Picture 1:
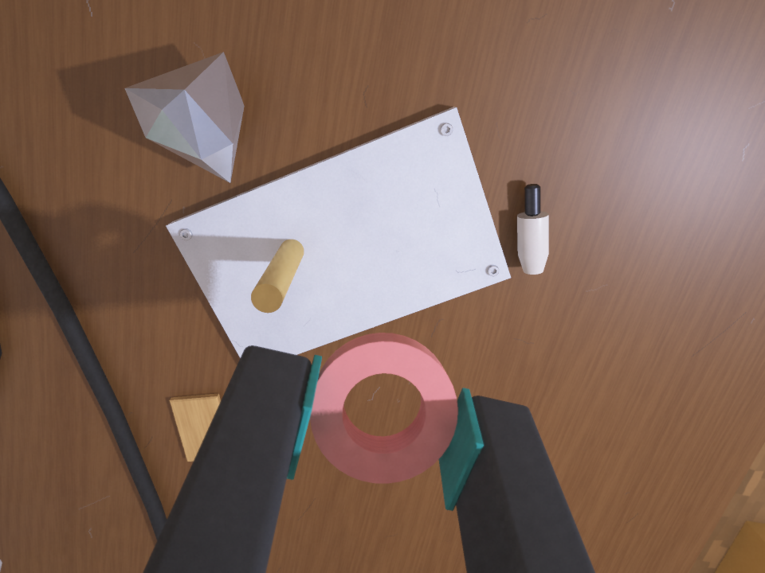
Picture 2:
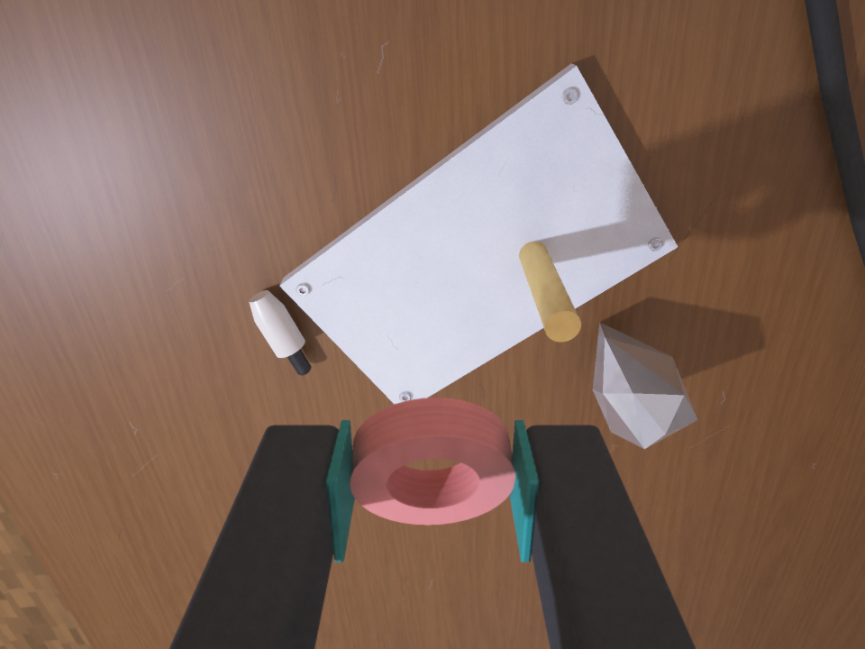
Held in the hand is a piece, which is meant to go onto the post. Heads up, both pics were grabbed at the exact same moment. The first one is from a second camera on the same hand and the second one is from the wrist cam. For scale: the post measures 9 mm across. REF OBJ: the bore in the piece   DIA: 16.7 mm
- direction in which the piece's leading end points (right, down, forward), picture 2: [-0.04, -0.69, 0.72]
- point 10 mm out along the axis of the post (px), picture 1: (259, 312)
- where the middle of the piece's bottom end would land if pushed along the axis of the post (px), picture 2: (430, 334)
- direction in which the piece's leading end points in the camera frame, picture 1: [-0.04, -0.13, 0.99]
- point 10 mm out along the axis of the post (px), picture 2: (571, 348)
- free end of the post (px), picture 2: (562, 326)
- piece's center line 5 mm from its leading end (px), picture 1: (383, 407)
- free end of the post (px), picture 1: (266, 298)
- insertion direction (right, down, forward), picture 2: [-0.01, -0.50, 0.87]
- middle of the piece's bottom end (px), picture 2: (431, 446)
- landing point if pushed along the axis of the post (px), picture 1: (380, 318)

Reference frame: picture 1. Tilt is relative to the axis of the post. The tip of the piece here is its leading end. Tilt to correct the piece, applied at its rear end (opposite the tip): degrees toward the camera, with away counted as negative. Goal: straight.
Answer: -14°
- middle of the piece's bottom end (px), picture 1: (382, 399)

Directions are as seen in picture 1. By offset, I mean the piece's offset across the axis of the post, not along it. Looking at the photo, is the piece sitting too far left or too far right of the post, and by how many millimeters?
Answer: Too far right, 33.2 mm
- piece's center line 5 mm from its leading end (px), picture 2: (432, 469)
